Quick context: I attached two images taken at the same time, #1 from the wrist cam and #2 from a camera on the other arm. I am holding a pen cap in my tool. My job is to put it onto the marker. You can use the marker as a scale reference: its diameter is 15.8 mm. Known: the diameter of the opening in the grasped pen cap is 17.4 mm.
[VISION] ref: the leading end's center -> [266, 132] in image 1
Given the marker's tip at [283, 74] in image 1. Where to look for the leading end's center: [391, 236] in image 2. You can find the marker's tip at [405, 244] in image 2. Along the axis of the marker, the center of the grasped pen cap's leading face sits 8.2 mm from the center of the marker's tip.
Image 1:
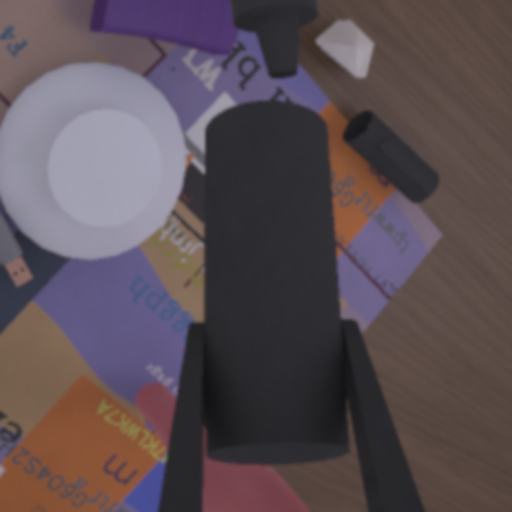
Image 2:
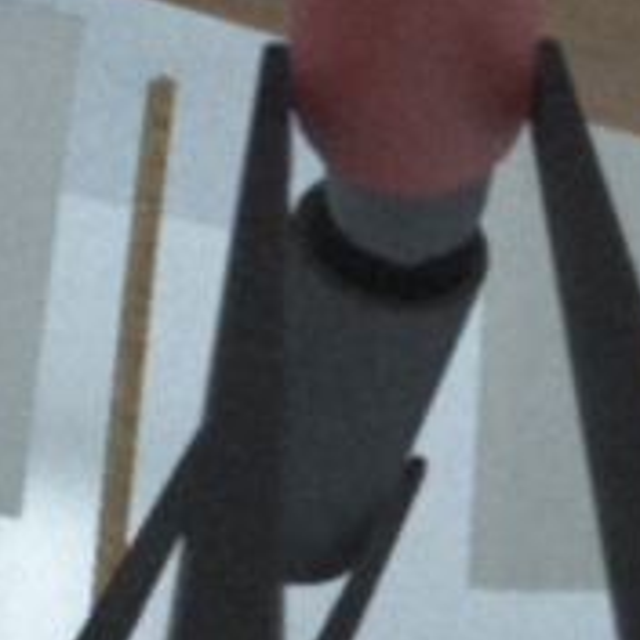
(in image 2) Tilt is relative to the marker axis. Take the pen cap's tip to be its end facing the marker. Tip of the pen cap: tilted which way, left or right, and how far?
13° to the right
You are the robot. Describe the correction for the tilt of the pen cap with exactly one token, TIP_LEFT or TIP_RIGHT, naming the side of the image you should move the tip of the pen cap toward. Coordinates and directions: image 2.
TIP_LEFT
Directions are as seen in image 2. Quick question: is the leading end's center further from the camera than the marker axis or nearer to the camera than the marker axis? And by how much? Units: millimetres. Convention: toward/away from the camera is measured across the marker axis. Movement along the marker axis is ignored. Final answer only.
Further, 5.6 mm
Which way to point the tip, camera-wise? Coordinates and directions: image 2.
Toward the camera.
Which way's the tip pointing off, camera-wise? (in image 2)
Away from the camera.
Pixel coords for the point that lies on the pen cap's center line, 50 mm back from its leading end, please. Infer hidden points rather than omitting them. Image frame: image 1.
[277, 435]
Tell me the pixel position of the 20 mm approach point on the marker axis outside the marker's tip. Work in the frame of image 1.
[298, 195]
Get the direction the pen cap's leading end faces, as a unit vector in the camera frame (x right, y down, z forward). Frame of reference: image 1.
[-0.05, -0.85, 0.53]
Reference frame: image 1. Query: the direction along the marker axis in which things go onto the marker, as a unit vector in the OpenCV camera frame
[-0.13, -0.96, 0.24]
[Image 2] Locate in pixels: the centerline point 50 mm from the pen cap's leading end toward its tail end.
[295, 504]
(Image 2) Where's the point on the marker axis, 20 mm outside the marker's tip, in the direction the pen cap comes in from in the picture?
[402, 337]
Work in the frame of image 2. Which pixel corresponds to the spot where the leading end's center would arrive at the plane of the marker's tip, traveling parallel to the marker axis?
[392, 194]
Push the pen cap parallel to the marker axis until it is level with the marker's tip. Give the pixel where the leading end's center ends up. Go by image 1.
[260, 84]
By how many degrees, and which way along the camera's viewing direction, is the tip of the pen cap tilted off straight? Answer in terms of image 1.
18° away from the camera
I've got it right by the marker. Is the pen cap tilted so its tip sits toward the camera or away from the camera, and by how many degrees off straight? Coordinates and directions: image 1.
Tip away from the camera, 18°
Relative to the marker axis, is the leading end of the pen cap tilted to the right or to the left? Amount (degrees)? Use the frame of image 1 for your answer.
Right, 4°
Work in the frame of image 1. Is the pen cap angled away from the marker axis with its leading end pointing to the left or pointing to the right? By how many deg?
Right, 4°
